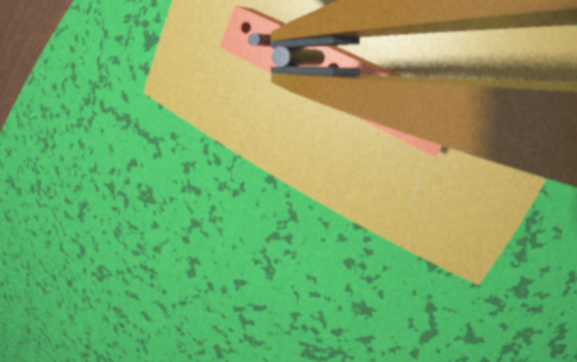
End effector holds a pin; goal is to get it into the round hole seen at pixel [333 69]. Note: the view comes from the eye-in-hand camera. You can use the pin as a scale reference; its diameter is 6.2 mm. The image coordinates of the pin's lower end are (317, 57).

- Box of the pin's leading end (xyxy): [309, 49, 325, 65]
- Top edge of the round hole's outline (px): (332, 62)
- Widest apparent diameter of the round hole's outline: 14 px
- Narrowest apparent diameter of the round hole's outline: 13 px
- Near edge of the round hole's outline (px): (339, 68)
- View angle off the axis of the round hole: 17.8°
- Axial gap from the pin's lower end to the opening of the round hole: 0.0417 m
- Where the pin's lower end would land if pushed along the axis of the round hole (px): (347, 56)
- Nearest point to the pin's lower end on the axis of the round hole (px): (300, 73)

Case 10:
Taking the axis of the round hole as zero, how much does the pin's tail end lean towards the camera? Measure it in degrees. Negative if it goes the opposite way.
-0.7

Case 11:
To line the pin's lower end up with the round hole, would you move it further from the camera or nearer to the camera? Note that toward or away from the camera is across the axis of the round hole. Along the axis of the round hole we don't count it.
Further

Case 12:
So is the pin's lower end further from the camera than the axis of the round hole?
No
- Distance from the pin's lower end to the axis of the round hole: 0.0093 m
